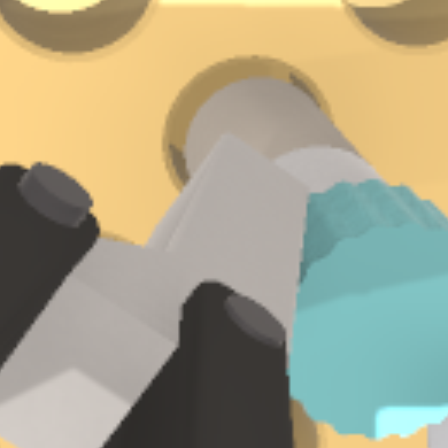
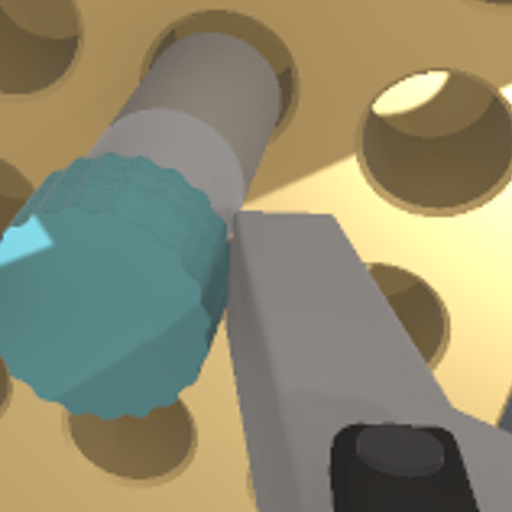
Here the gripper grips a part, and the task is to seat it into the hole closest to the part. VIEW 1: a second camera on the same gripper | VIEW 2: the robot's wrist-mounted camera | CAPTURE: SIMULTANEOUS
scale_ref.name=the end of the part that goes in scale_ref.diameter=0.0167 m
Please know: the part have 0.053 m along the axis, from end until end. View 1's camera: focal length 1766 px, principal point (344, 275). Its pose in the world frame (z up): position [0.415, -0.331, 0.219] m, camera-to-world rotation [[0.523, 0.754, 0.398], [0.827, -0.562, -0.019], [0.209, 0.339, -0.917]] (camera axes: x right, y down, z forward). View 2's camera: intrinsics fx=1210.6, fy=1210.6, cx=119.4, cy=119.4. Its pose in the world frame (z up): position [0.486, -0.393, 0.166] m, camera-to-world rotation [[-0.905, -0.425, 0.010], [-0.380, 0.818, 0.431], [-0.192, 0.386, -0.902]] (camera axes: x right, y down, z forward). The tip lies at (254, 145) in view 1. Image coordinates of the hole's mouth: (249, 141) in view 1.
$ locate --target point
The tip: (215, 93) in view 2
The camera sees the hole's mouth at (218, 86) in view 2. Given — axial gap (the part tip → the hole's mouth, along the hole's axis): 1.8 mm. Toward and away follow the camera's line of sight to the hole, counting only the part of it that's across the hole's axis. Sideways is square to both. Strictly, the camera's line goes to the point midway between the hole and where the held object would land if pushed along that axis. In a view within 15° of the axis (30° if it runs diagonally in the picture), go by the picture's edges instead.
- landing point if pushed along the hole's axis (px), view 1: (252, 140)
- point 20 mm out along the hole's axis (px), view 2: (197, 151)

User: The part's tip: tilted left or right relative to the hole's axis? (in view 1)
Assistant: left

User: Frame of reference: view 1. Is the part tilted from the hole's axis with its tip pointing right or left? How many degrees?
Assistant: left, 2°
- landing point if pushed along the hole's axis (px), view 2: (217, 88)
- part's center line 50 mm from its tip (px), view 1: (381, 318)

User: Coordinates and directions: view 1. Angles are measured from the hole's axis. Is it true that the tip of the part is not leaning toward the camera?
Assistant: No

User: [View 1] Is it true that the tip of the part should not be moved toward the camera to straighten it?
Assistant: Yes
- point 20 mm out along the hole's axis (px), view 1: (280, 192)
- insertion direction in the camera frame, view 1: [-0.21, -0.34, 0.92]

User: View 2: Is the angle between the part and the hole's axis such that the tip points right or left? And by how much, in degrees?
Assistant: right, 4°

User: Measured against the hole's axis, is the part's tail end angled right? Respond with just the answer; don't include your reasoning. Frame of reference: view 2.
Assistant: no
